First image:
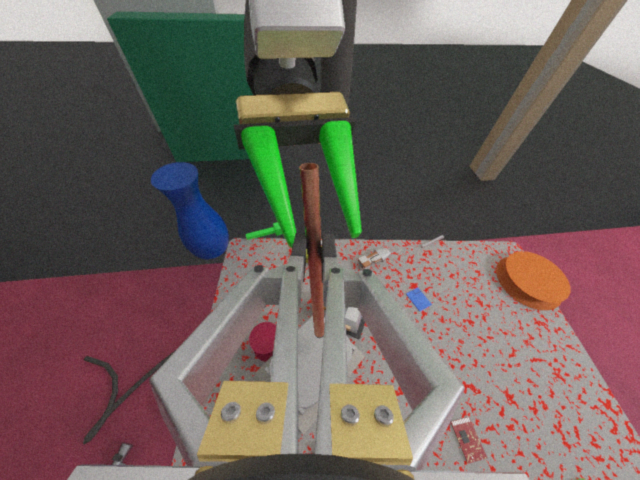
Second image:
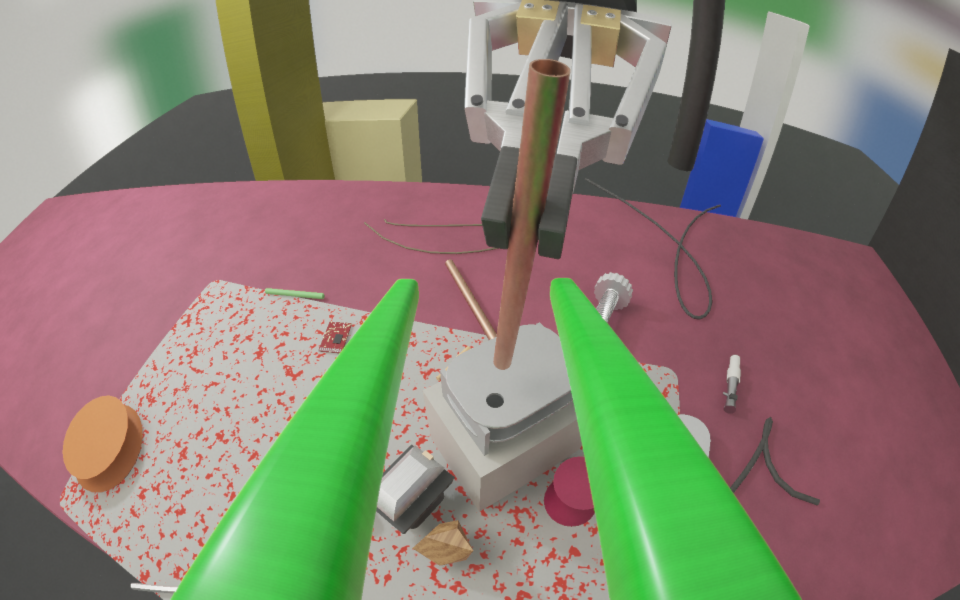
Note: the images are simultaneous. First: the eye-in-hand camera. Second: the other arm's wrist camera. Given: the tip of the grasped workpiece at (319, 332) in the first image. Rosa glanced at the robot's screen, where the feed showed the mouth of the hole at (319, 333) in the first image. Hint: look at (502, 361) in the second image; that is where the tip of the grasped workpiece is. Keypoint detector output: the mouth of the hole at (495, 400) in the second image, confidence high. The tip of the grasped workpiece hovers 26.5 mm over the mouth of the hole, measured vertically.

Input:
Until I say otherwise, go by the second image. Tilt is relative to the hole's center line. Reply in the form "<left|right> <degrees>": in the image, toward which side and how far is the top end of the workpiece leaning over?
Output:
right 2

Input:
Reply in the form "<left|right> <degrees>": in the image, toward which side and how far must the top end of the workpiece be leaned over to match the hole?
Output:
left 2

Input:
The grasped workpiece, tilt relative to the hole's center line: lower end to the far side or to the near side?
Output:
Far side

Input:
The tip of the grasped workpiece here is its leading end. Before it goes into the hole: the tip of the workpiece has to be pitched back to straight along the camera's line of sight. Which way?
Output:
Toward the lens

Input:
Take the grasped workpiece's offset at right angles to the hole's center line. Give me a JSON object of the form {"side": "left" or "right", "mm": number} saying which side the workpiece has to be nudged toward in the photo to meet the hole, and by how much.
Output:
{"side": "left", "mm": 2}

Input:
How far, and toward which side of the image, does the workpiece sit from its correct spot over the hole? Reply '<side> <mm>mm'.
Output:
right 2mm

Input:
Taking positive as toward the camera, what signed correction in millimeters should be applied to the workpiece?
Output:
+7 mm

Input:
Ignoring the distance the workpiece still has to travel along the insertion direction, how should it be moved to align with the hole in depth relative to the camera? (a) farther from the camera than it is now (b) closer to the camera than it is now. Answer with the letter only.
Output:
b
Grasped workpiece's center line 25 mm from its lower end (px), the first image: (318, 316)
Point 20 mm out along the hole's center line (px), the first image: (320, 326)
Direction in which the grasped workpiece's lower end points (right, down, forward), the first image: [0.03, 0.77, 0.64]
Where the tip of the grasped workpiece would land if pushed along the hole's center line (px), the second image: (499, 389)
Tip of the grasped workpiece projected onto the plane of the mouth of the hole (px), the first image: (318, 340)
